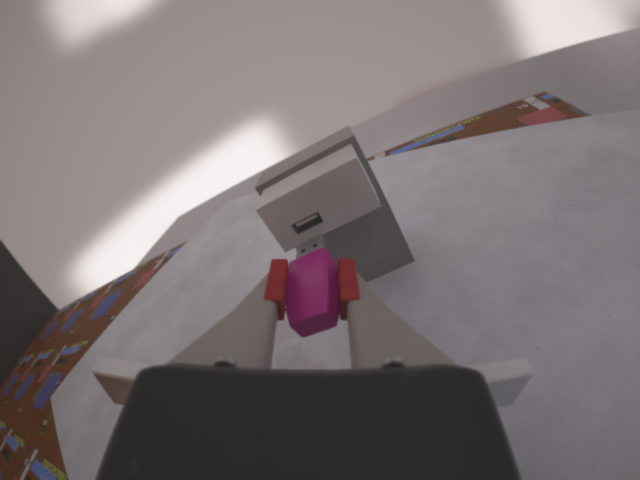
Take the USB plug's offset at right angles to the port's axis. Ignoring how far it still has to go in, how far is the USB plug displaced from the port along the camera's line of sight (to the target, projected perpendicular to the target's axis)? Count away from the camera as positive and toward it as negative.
+6 mm
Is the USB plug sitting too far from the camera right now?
Yes
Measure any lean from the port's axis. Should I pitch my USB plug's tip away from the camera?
Yes.
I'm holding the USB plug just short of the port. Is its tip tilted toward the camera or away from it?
Toward the camera.
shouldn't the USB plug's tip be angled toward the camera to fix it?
no
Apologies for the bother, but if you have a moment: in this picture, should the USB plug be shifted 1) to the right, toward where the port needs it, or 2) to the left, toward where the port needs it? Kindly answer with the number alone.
2
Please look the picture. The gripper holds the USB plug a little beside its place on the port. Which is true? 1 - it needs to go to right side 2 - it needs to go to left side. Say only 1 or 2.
2
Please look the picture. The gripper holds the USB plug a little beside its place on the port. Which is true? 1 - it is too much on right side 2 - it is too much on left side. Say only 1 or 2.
1
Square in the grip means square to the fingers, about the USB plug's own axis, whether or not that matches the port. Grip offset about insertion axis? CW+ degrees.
-29°
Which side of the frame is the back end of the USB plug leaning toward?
Right
